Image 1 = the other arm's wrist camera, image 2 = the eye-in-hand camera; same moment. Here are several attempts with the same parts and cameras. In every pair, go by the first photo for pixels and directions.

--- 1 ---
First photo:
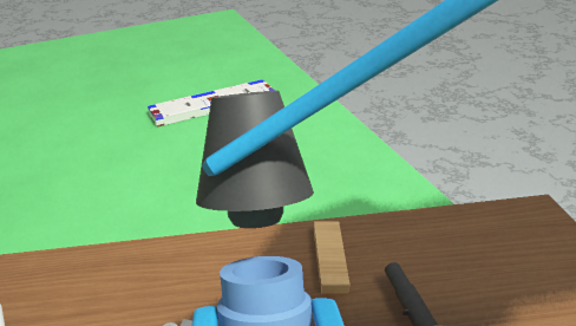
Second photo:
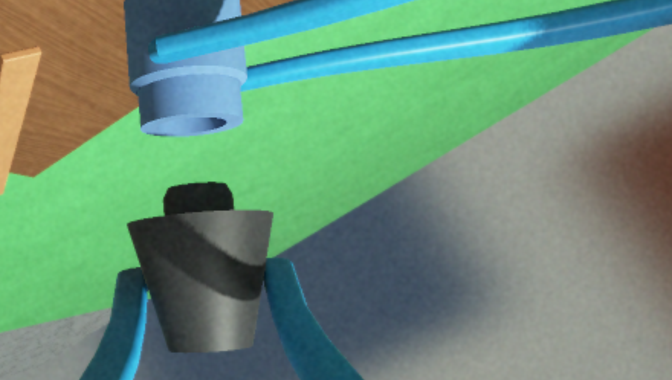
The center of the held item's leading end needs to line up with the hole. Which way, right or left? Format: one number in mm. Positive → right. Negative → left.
0.0
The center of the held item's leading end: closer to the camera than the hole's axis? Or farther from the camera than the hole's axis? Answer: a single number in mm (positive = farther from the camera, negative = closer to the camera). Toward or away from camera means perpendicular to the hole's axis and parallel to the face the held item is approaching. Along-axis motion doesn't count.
0.0
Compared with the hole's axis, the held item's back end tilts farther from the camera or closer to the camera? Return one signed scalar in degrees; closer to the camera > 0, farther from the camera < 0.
0.0
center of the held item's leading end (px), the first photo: (256, 221)
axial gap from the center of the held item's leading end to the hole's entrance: 11.5 mm

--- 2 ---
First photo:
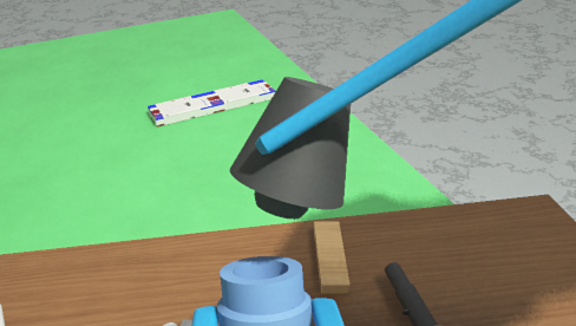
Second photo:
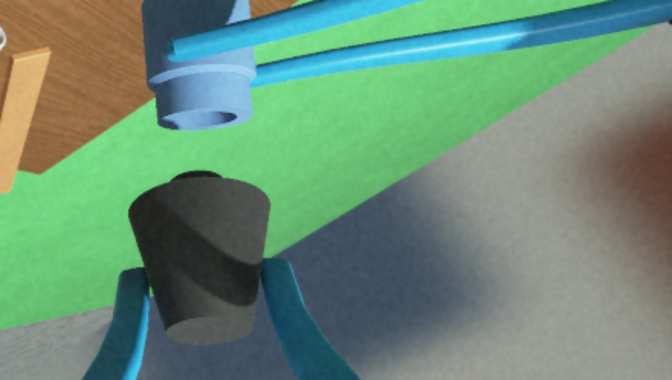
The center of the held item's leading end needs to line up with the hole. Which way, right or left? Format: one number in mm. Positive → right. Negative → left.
-5.3
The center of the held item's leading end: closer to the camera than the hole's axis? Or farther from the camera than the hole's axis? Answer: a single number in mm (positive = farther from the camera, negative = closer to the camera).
1.6
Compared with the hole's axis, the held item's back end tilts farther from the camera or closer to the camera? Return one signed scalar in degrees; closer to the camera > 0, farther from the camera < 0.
5.1
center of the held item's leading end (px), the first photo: (278, 209)
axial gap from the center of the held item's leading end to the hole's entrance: 13.7 mm

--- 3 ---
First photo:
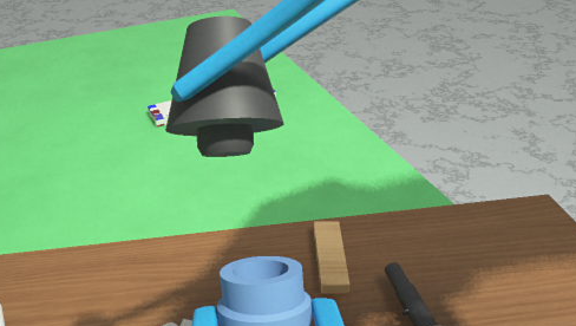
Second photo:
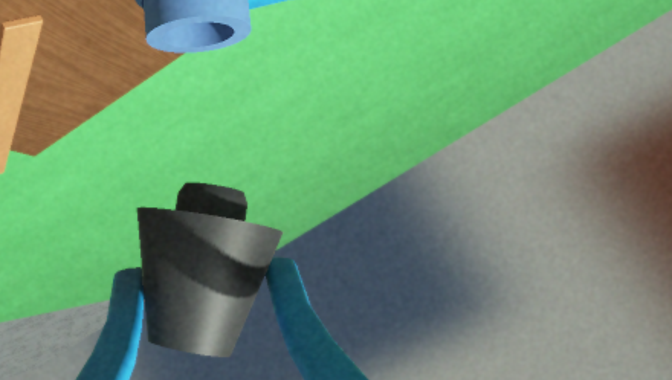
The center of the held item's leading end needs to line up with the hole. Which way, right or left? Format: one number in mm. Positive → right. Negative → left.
5.5
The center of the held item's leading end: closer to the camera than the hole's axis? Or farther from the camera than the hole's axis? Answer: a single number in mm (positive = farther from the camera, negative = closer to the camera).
0.9
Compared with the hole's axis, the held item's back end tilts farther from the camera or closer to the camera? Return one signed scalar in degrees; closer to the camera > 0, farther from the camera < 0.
-13.7
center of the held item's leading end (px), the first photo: (225, 154)
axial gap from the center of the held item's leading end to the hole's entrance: 27.5 mm

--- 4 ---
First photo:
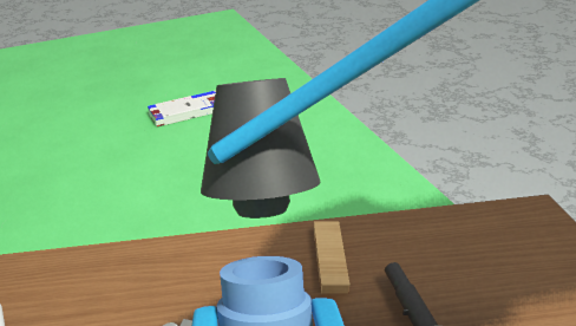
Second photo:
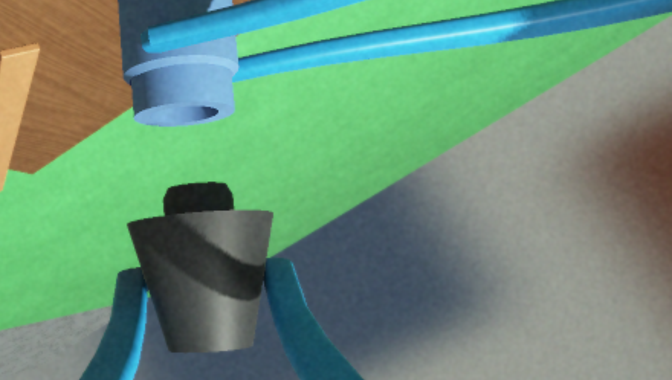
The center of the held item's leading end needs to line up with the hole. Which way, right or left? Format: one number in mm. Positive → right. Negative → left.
-1.5
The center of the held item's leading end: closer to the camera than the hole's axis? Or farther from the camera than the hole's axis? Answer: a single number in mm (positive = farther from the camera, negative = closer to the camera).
-1.7
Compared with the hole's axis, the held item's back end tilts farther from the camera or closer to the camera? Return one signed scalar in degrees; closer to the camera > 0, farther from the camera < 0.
0.0
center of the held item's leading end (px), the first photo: (262, 211)
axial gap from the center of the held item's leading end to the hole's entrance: 14.2 mm

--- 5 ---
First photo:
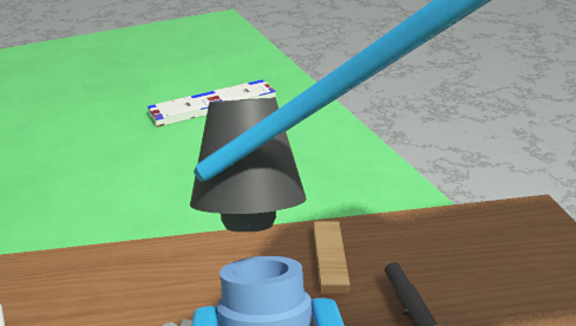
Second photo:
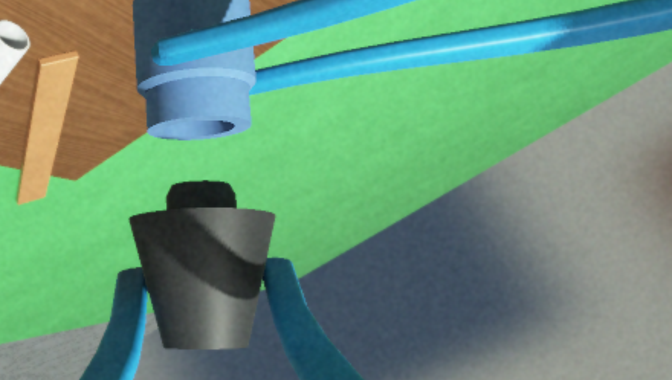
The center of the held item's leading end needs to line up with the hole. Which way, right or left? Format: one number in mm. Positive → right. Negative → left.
1.8
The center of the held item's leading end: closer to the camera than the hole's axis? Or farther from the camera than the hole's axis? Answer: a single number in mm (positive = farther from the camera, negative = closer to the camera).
1.1
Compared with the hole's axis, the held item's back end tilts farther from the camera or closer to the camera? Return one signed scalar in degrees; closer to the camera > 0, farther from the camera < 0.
-1.6
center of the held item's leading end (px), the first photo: (248, 226)
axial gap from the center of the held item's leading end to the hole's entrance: 10.3 mm
